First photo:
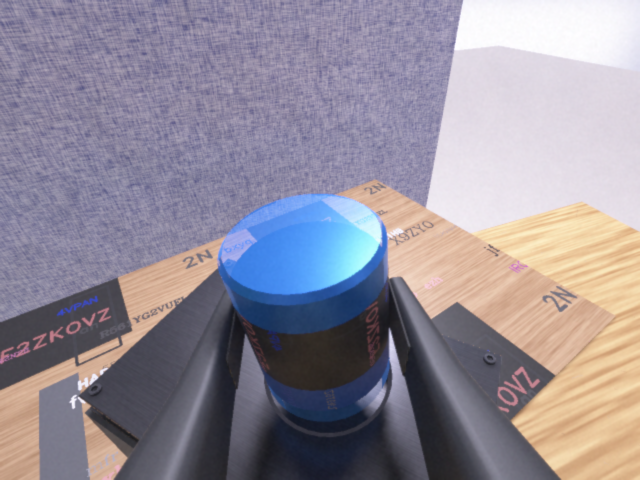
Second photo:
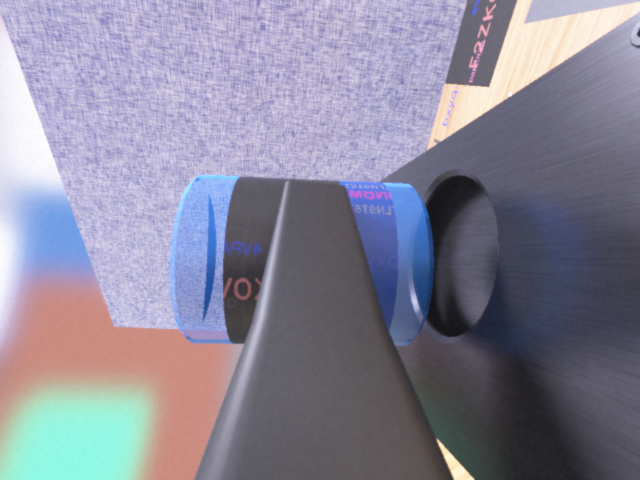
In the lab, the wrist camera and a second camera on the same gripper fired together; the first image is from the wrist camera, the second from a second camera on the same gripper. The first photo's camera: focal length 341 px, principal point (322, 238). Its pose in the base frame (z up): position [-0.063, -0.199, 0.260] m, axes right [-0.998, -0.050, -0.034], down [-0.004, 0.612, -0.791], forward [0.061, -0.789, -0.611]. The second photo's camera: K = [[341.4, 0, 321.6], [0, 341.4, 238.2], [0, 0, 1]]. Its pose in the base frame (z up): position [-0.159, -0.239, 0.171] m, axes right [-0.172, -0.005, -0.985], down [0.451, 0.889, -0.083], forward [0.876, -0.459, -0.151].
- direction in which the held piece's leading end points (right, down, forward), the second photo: [1.00, 0.03, 0.07]
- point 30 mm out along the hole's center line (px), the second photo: (361, 248)
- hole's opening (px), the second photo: (441, 254)
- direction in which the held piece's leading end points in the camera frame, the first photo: [0.13, 0.78, 0.61]
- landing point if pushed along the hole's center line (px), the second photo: (444, 266)
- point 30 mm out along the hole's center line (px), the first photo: (326, 329)

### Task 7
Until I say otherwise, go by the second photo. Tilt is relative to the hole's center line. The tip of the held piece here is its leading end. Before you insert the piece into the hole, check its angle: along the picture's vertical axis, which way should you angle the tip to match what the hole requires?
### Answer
Down

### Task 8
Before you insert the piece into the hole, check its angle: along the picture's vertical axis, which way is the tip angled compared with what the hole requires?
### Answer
Up
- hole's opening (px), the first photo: (327, 368)
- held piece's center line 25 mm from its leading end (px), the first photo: (319, 324)

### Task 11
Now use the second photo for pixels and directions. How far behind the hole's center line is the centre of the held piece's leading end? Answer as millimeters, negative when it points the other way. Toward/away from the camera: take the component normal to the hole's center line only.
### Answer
-2
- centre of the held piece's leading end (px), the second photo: (404, 263)
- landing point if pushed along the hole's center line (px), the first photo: (327, 377)

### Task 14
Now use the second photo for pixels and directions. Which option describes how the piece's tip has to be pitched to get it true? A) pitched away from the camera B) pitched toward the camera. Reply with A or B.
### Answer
A

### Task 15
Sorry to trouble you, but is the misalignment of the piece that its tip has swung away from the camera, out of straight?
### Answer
No
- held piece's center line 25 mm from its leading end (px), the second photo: (333, 261)
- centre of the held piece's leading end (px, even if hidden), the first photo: (327, 360)

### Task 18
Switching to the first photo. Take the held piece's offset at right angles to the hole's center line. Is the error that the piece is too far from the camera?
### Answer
No

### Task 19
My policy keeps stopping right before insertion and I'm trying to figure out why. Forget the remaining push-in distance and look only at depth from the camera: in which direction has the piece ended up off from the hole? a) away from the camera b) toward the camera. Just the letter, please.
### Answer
b
